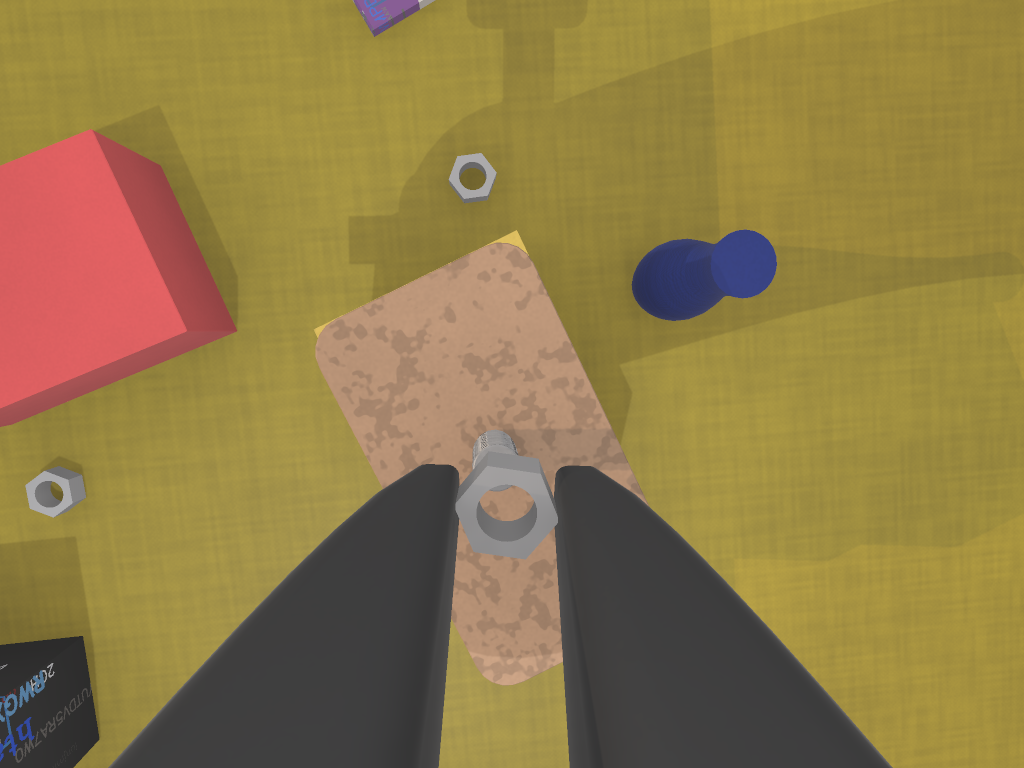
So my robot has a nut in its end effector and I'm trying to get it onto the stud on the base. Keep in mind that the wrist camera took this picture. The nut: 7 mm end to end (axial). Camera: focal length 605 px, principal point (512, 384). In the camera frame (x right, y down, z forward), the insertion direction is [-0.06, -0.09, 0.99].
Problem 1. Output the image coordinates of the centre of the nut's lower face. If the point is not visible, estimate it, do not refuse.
(506, 494)

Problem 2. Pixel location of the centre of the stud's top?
(496, 468)

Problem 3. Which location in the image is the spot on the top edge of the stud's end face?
(496, 444)

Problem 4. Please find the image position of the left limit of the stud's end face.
(473, 468)

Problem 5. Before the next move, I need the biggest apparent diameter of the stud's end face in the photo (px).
48

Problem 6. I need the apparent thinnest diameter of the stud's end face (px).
46

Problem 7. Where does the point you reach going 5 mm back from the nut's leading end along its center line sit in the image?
(506, 508)

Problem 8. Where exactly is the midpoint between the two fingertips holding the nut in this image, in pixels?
(507, 488)

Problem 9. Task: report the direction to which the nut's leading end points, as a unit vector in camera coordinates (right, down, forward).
[-0.01, -0.20, 0.98]

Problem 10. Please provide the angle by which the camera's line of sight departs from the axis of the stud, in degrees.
13

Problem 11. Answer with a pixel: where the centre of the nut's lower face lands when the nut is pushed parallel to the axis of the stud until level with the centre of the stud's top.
(504, 482)

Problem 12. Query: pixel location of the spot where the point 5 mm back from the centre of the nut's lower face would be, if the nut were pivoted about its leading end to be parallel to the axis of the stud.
(508, 504)

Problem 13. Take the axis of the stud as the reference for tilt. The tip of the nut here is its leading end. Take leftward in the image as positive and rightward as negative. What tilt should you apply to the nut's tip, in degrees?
3°

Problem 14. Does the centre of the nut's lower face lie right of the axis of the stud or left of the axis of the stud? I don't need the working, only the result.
right

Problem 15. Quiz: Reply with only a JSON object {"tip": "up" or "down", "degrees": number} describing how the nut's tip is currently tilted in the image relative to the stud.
{"tip": "up", "degrees": 6}

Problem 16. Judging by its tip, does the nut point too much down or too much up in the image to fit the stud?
up

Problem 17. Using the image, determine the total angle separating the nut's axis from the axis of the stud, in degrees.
7
